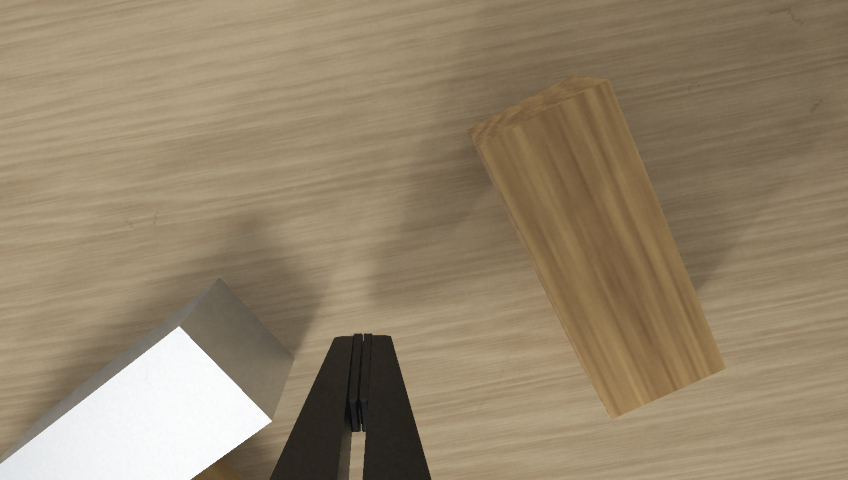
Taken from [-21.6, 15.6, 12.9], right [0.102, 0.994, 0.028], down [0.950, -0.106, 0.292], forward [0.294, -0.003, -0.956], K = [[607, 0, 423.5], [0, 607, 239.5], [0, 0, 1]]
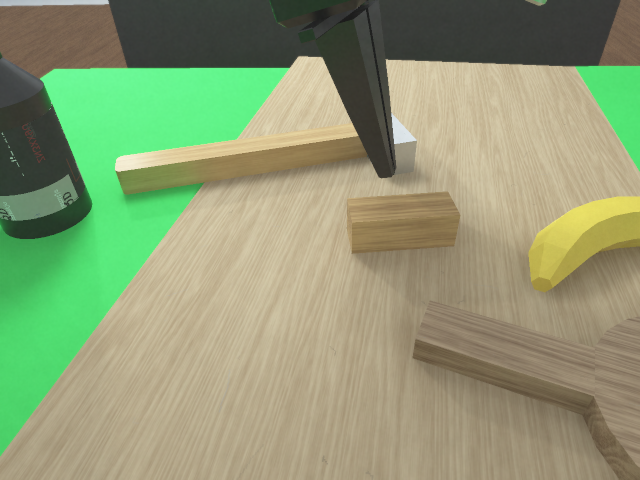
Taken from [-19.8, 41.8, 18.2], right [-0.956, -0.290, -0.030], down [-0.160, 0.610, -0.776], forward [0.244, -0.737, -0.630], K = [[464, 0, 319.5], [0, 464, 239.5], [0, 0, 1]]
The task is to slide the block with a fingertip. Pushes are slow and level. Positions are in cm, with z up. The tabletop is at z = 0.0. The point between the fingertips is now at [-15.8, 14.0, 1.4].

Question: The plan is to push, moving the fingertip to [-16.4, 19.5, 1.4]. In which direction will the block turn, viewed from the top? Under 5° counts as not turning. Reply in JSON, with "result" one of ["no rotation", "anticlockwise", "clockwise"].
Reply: {"result": "anticlockwise"}

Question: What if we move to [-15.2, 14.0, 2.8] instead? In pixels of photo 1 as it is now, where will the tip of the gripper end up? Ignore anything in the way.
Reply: [363, 411]

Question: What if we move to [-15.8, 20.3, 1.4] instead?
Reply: [660, 317]

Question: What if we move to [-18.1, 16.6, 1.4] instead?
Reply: [475, 231]

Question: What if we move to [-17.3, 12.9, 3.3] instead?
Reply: [281, 329]
